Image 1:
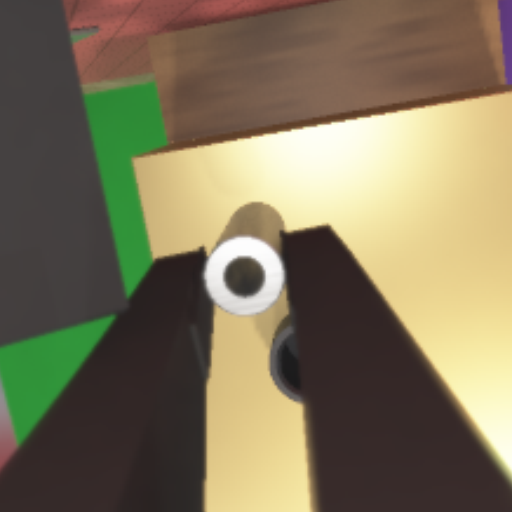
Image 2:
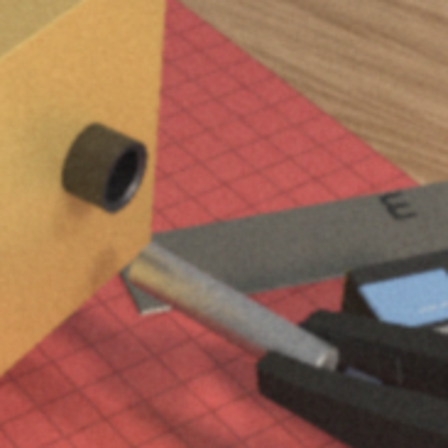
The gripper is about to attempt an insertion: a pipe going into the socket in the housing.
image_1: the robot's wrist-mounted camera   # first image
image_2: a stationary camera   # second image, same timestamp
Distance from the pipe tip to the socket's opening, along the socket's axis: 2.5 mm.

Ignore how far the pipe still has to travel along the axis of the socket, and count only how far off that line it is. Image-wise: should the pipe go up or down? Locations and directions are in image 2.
Up
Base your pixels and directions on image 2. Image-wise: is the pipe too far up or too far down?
Too far down
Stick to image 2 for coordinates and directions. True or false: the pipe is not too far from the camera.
False
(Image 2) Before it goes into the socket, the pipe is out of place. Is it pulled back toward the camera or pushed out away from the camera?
Pushed out
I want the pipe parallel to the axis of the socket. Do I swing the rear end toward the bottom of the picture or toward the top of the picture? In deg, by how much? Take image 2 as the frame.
4 degrees up
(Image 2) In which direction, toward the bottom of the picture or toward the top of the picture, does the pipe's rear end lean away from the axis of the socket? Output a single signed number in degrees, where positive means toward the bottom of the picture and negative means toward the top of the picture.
+4
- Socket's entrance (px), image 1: (313, 363)
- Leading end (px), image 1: (256, 230)
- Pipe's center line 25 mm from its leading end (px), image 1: (252, 247)
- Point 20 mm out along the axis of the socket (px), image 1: (310, 394)
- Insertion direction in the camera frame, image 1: [0.08, -0.25, 0.96]
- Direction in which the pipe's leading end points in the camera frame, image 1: [0.03, -0.21, 0.98]
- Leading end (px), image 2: (143, 264)
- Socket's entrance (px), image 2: (125, 177)
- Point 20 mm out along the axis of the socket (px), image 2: (193, 209)
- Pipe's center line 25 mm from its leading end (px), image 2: (222, 310)
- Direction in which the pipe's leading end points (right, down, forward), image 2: [-0.75, -0.40, 0.53]
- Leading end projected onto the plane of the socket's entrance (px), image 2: (135, 260)
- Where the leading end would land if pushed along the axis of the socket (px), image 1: (257, 228)
